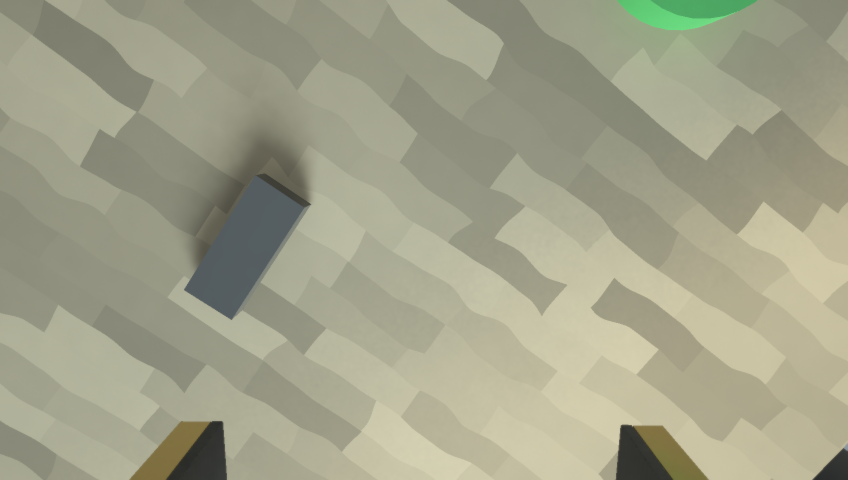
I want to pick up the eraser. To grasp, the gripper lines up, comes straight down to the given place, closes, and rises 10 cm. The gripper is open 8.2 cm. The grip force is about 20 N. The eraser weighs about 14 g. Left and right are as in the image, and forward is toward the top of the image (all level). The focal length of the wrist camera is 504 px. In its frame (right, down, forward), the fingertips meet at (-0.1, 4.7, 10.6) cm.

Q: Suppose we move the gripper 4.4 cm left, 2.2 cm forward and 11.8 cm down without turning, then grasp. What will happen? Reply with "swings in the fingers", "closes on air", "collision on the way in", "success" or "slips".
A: collision on the way in
